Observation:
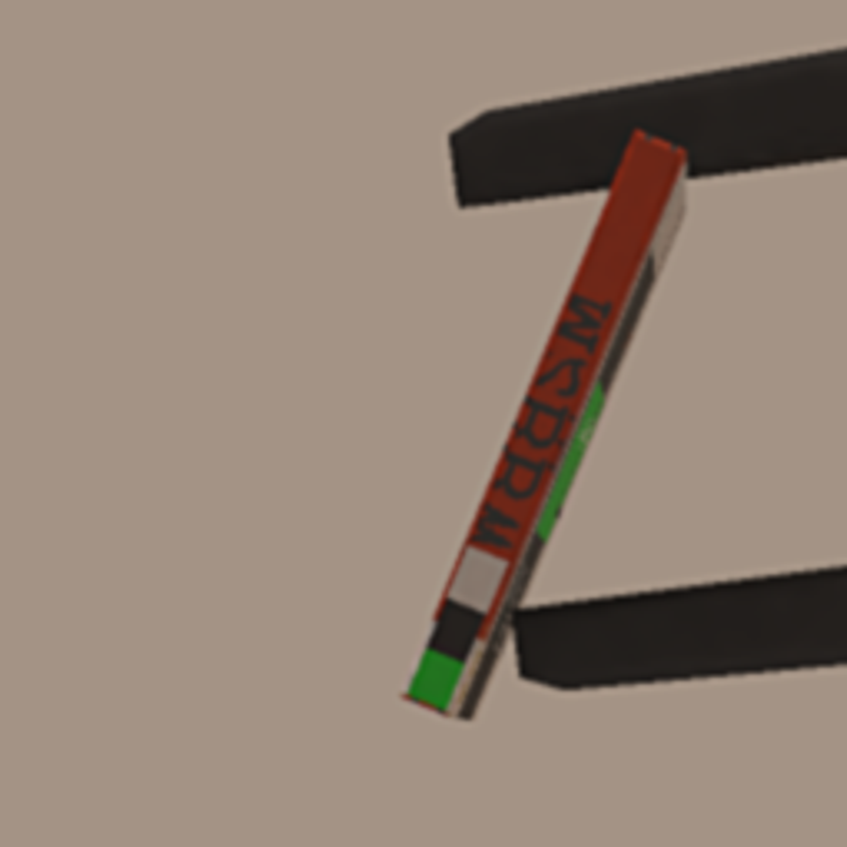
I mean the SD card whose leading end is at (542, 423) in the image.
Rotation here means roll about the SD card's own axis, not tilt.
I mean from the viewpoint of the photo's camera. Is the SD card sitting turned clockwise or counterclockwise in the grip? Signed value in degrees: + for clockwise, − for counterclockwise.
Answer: 30.0
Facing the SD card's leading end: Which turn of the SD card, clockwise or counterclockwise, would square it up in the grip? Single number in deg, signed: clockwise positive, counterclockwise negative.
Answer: -30.0
